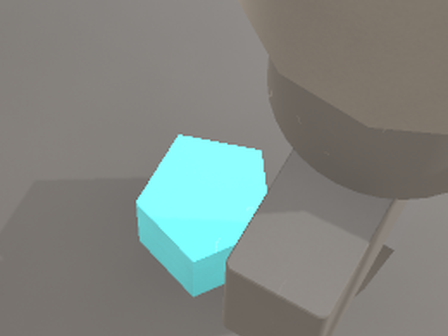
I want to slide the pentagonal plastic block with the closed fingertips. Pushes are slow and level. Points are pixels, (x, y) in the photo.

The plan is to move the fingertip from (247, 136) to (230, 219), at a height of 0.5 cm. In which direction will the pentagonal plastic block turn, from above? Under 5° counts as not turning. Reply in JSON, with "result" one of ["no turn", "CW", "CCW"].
{"result": "CW"}
